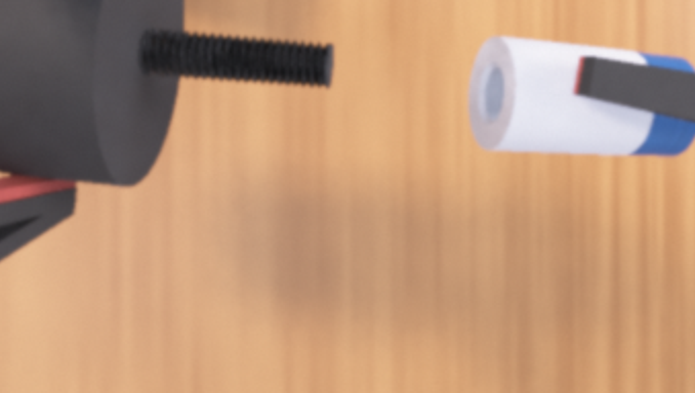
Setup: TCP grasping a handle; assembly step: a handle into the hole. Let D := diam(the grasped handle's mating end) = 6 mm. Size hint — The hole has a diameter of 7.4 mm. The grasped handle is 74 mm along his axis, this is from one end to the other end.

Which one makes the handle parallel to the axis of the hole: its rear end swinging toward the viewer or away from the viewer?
toward
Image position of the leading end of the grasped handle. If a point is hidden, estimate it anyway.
(331, 66)
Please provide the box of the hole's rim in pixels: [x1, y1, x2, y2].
[480, 66, 502, 119]
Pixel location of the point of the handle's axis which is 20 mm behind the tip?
(158, 52)
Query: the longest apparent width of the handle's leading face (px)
46
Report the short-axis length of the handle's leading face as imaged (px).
5
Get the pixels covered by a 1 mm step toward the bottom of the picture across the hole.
7.1
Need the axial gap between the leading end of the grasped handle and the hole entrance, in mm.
22.1
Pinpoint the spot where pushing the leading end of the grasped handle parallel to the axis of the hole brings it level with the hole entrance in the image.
(493, 79)
